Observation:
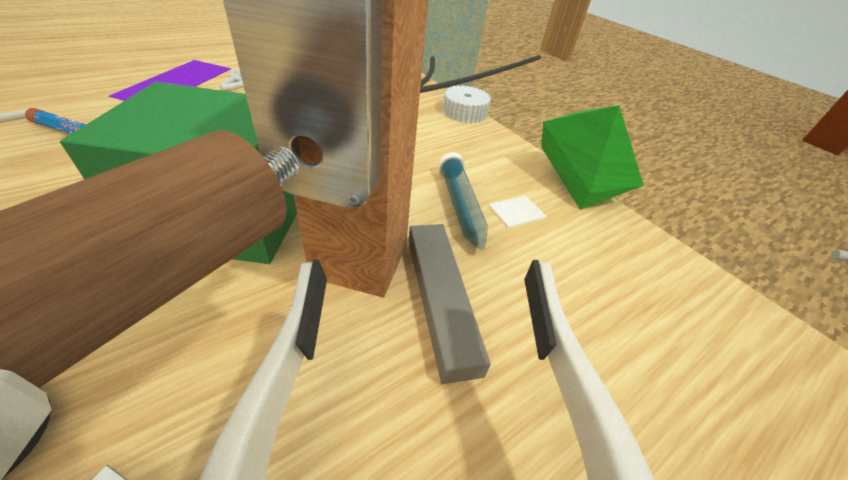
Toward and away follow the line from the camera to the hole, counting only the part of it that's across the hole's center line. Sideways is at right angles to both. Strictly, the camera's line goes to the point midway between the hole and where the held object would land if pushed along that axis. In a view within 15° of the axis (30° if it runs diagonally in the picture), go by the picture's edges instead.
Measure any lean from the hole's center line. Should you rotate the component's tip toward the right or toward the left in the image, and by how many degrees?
Toward the left, 13°
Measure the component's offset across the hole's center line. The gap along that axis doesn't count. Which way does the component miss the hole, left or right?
left
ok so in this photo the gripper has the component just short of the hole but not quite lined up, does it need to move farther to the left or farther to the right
farther to the right
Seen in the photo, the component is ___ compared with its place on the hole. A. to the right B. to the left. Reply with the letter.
B
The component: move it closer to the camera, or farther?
Closer
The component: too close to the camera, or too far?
Too far
